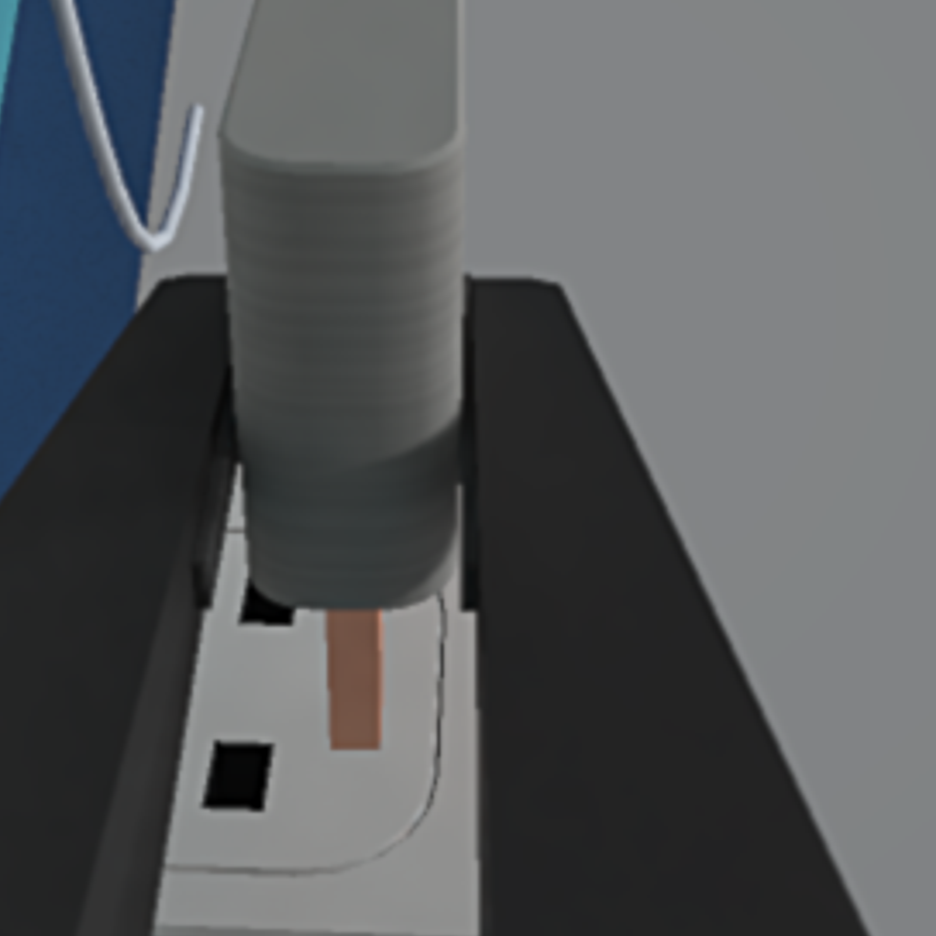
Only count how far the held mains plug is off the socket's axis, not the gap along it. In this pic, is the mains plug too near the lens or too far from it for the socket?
Too near
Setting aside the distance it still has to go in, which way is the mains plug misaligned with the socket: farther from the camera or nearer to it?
Nearer
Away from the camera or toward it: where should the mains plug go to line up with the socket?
Away from it
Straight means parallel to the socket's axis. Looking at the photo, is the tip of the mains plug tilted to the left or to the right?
To the right.
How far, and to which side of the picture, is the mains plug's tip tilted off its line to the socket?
2° to the right
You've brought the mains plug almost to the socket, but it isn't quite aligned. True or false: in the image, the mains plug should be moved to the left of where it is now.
True
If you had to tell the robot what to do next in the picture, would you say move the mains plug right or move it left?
I'd say move it left.
